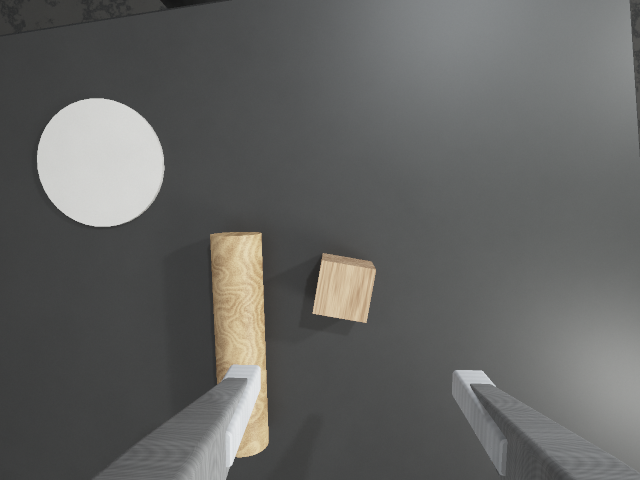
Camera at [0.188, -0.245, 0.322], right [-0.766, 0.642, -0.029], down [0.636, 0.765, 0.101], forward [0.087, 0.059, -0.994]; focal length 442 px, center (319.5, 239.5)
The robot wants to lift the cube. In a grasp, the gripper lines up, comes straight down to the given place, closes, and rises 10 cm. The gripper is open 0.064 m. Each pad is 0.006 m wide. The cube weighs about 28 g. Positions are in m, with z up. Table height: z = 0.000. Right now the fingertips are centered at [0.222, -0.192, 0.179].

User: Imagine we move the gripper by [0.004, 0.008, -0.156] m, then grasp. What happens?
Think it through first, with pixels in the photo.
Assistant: Open fingertips: [300, 297] and [393, 298]
Their height above the table: 0.022 m
Way in: clear.
The fingers overlap it by 0.014 m from their tips.
Width at the pads: 0.036 m
Once gripped, the pads press on it about 5° from head-on.
Weight: about 28 g
Center of mass: [343, 286], 0.007 m horizontally from the middle of where it's gripped
The pads can hold that.
Answer: It's held firmly, and lifts cleanly.

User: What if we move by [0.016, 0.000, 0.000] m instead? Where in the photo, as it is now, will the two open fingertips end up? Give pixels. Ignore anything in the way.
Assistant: [224, 406] and [413, 411]

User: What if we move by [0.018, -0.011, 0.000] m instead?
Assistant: [199, 386] and [388, 390]

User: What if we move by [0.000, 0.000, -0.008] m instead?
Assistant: [264, 368] and [445, 373]

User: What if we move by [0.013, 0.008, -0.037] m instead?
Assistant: [264, 374] and [415, 378]
